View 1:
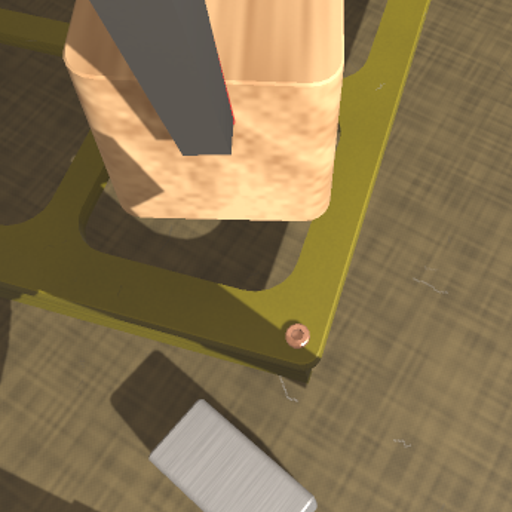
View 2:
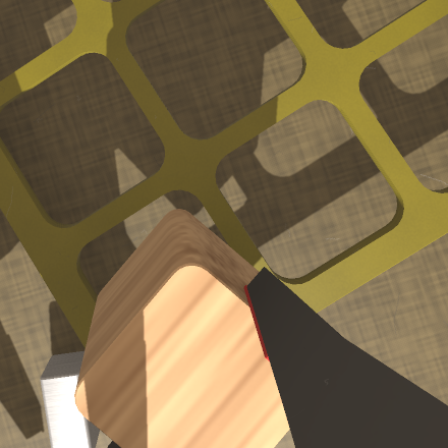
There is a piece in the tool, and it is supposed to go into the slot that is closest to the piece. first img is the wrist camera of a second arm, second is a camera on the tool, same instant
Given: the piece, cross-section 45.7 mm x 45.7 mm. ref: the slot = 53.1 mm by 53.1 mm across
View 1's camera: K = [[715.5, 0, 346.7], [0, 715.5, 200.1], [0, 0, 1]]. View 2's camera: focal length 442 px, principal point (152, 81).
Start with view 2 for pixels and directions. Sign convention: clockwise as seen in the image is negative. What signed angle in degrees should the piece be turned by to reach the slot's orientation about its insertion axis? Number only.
-17
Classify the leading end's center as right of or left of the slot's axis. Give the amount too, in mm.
right, 7 mm
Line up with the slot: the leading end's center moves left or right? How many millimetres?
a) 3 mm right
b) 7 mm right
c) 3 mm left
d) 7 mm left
d
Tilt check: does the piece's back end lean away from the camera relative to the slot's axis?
yes
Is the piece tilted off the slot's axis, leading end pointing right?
no
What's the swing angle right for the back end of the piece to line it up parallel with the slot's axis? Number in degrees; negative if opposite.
-5
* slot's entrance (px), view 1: (213, 172)
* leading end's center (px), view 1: (231, 133)
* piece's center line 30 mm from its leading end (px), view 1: (220, 42)
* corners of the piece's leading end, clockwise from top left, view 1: (143, 55), (329, 62), (330, 222), (114, 217)
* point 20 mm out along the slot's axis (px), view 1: (197, 124)
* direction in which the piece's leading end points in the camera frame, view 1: [-0.07, 0.51, 0.86]
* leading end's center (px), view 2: (184, 295)
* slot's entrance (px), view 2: (165, 280)
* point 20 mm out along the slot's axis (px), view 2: (162, 307)
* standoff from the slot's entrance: 11 mm
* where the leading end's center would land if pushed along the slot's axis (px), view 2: (184, 282)
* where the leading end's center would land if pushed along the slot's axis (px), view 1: (237, 158)
